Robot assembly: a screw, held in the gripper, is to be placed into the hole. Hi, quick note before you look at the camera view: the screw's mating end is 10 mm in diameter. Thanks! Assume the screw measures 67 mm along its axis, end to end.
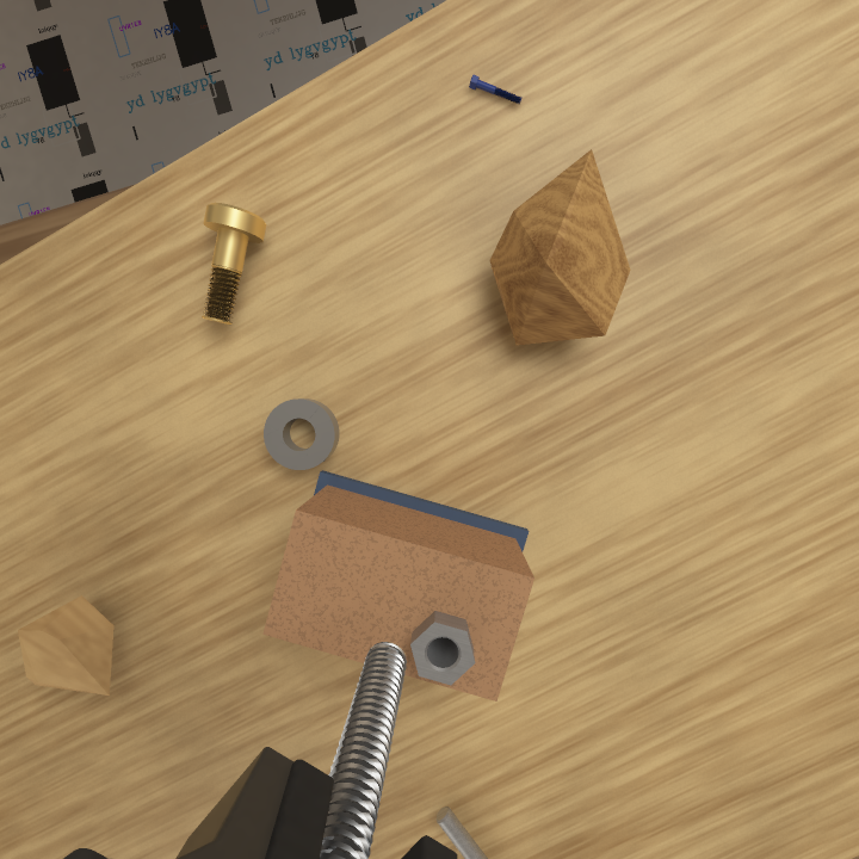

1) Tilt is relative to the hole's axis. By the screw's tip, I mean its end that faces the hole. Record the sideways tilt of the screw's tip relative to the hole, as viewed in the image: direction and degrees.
Right, 2°
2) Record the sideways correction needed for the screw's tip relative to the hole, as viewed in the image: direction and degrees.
Left, 2°
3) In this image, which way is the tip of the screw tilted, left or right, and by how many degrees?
Right, 2 degrees
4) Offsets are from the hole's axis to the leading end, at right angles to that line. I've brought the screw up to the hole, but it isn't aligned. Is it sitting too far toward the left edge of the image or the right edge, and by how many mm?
The left edge, 15.1 mm
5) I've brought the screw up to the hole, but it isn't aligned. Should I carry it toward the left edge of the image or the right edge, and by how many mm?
The right edge, 15.1 mm
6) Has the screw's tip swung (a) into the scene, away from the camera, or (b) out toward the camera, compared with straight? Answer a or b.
b
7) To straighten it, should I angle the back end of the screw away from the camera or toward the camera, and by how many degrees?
Toward the camera, 9 degrees
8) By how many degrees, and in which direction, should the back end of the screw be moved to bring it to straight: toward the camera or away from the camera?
9°, toward the camera
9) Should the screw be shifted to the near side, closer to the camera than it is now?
No
